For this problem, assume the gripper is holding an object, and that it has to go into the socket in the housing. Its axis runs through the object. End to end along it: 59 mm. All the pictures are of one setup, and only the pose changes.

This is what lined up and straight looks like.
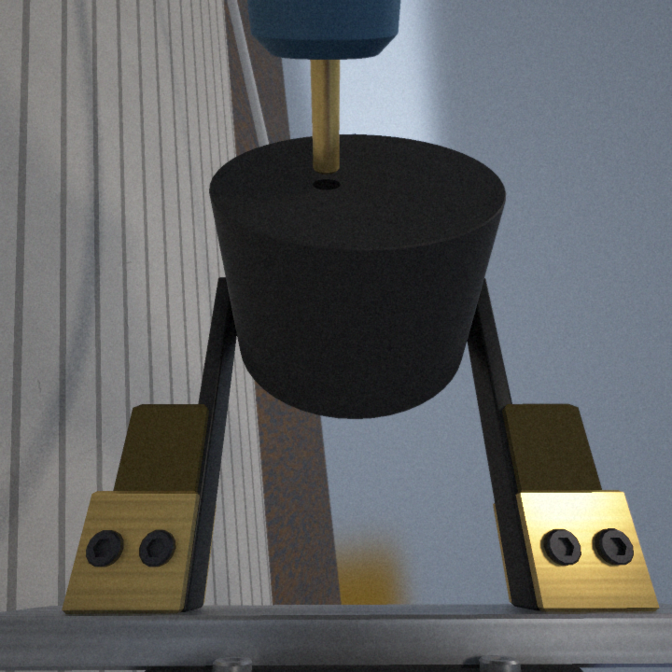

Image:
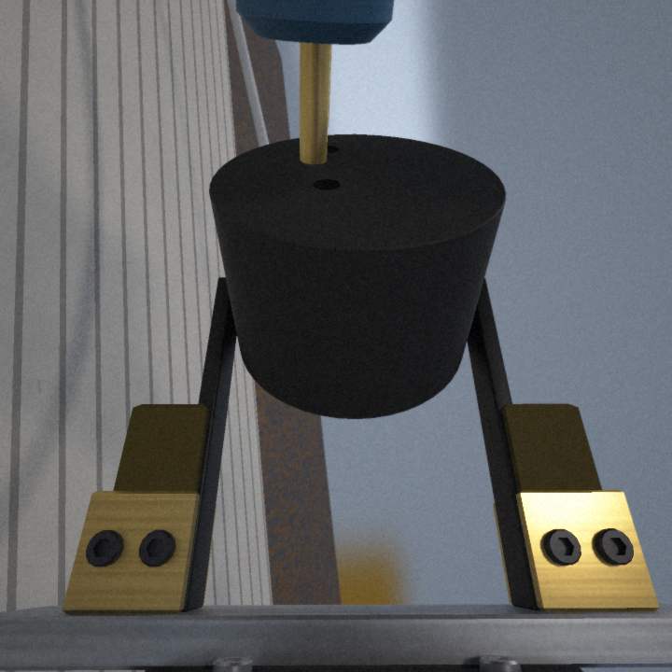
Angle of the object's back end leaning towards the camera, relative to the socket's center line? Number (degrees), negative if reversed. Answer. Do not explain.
0
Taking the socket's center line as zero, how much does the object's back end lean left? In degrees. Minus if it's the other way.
-3
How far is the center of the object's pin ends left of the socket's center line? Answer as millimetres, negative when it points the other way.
+2.0
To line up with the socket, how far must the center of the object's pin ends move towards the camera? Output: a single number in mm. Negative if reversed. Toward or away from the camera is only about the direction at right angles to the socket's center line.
-1.9
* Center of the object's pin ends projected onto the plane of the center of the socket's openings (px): [316, 168]
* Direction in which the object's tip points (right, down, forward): [-0.05, 0.75, 0.66]
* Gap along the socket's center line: 4.4 mm

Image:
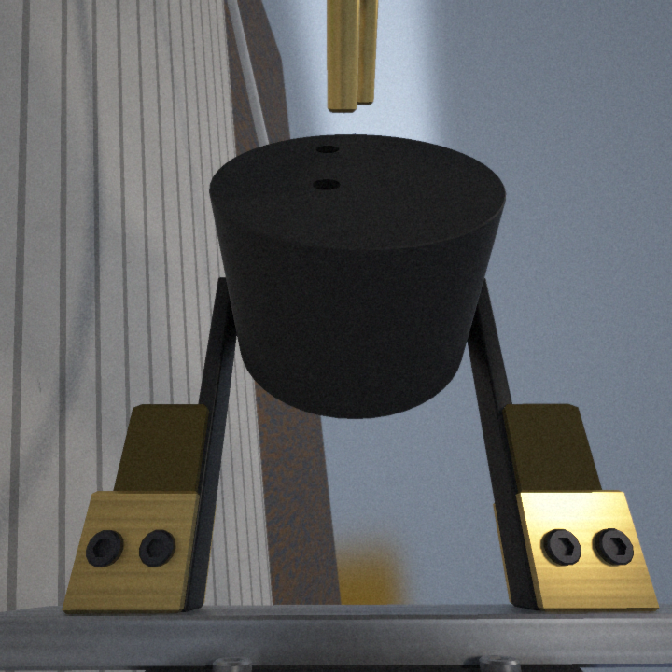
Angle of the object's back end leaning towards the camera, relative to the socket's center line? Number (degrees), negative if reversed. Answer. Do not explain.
-9
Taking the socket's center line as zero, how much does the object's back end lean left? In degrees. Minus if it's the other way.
0
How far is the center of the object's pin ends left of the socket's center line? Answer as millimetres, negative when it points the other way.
-4.5
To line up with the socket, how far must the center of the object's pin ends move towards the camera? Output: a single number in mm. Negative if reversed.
-6.0
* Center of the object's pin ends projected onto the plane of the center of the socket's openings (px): [351, 177]
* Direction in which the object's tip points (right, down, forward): [-0.01, 0.85, 0.52]
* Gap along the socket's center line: 11.3 mm

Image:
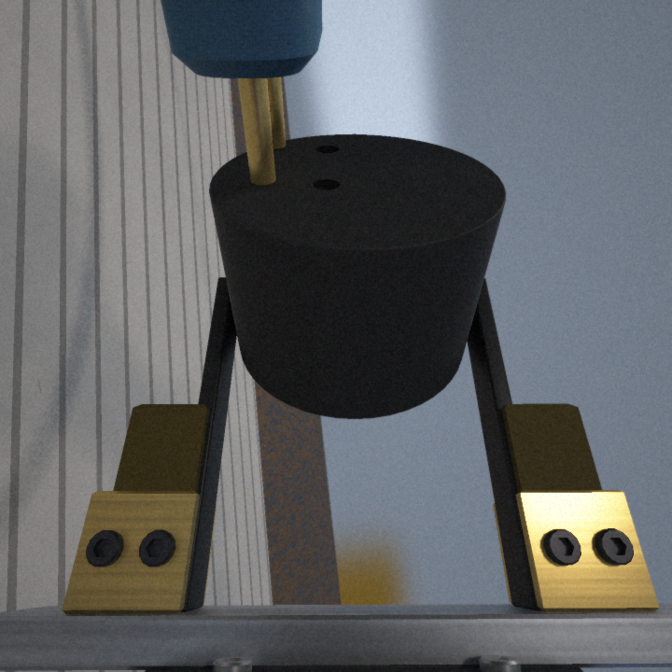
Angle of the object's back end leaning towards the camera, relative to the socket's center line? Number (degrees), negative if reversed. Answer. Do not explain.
0
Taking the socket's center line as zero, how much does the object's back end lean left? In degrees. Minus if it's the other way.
0
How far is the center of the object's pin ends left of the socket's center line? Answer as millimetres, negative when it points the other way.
+10.9
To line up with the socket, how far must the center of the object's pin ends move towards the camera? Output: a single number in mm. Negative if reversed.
+1.1
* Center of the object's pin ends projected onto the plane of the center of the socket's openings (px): [270, 164]
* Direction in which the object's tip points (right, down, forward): [0.00, 0.76, 0.66]
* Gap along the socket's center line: 0.1 mm

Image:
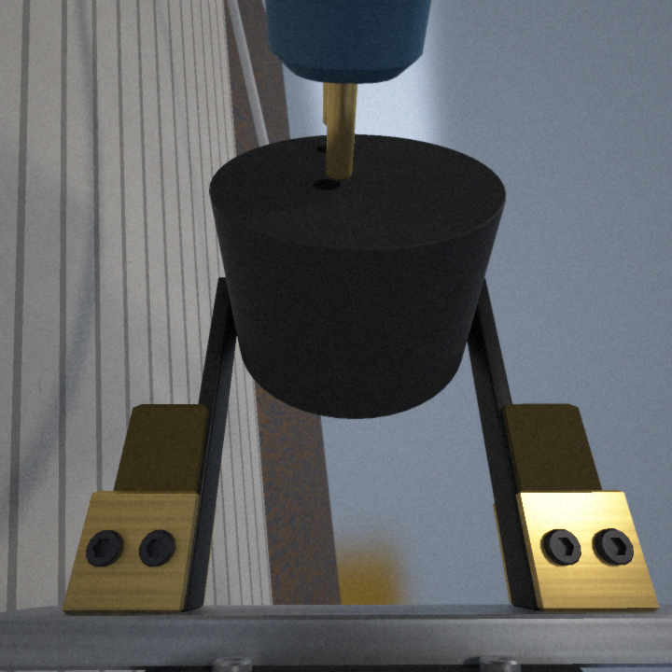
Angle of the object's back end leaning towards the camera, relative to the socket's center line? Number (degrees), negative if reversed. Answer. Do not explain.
+9
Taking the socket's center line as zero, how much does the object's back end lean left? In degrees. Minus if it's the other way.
-2
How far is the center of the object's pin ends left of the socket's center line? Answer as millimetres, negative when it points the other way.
-1.7
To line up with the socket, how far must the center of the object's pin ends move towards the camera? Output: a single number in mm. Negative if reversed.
-1.1
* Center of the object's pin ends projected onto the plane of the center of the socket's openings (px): [336, 167]
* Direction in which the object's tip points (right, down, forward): [-0.03, 0.64, 0.77]
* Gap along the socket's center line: 3.6 mm

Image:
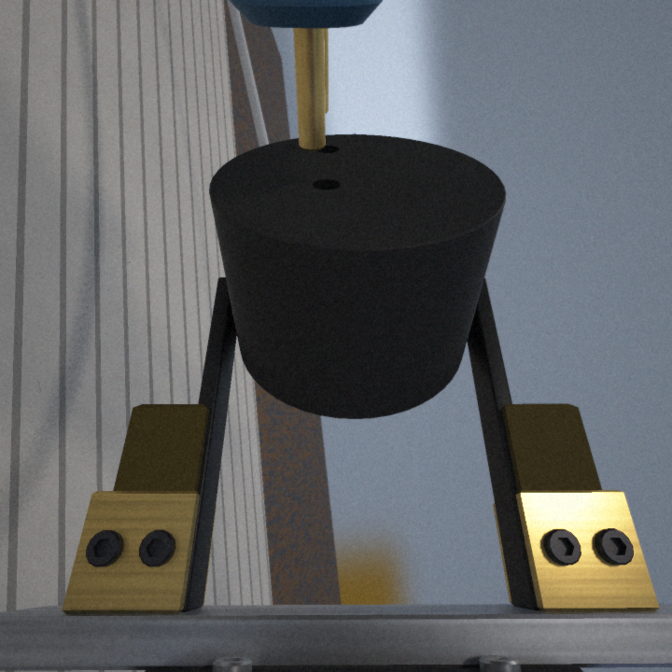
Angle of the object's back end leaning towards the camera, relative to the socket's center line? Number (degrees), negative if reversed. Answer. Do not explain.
+2
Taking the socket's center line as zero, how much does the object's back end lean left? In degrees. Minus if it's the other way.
0
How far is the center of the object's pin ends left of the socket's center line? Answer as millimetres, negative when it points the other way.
+2.1
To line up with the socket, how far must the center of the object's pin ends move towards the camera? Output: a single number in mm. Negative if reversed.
+0.6
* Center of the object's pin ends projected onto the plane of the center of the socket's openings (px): [316, 164]
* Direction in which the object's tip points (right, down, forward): [-0.01, 0.73, 0.68]
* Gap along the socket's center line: 6.3 mm

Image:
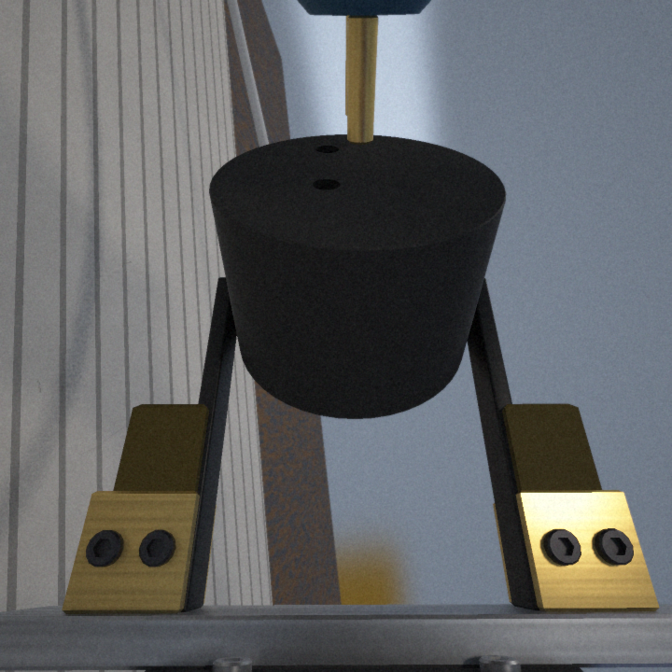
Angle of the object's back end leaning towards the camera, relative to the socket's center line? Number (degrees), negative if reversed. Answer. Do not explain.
-2
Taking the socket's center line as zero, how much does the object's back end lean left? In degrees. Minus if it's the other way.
+1
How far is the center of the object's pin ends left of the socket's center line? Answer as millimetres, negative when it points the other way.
-5.7
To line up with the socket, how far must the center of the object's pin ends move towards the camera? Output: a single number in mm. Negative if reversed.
+2.2
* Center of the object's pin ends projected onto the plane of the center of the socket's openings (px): [356, 161]
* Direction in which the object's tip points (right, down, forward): [0.01, 0.78, 0.62]
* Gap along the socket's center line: 6.0 mm

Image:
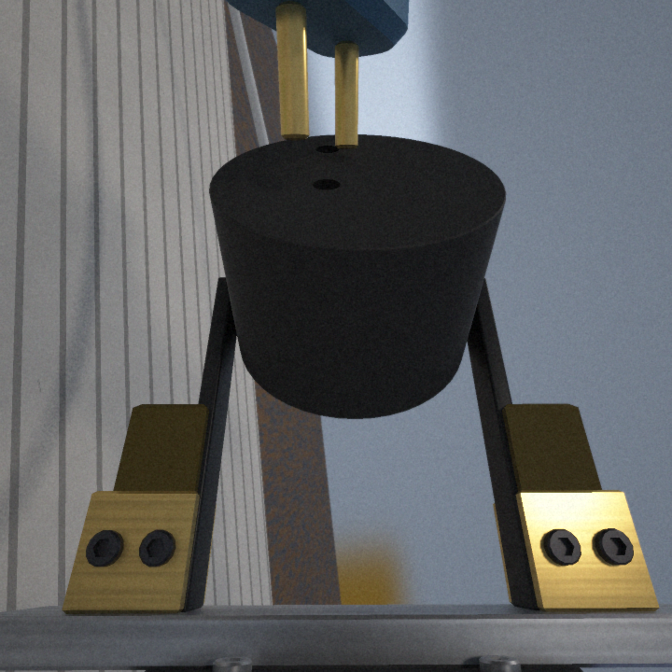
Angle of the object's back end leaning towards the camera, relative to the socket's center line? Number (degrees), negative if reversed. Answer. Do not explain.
-22
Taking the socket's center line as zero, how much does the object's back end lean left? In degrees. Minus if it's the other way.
0
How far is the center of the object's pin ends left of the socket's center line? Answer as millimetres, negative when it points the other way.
+0.6
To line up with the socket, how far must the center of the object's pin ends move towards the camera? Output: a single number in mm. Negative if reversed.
-4.9
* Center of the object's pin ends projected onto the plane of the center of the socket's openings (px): [324, 174]
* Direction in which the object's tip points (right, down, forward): [0.01, 0.94, 0.33]
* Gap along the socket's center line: 5.3 mm
